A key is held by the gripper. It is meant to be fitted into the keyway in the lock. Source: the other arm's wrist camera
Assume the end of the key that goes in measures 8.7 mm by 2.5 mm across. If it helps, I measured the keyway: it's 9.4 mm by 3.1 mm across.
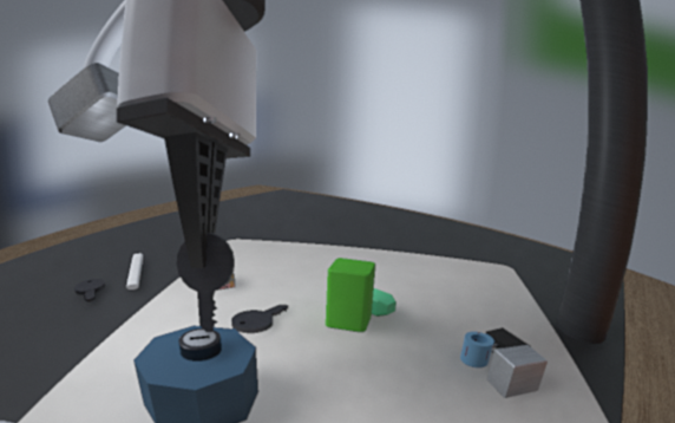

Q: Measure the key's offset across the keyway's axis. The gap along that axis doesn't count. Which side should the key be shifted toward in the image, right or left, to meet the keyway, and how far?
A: Left, 4.9 mm

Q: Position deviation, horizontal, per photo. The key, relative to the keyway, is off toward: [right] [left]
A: Right

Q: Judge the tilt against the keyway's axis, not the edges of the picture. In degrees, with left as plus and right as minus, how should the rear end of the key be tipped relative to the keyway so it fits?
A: +1.7°

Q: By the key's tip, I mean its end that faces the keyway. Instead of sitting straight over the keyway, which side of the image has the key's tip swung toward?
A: Left

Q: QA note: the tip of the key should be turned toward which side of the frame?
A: Right

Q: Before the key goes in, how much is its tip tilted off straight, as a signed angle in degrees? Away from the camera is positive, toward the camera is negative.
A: -13.8°

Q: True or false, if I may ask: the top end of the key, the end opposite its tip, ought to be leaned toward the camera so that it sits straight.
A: True

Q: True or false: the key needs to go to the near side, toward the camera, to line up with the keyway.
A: True

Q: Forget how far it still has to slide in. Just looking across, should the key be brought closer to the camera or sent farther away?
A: closer

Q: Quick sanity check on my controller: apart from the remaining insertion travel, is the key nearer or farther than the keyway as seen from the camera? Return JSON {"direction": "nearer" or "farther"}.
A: {"direction": "farther"}
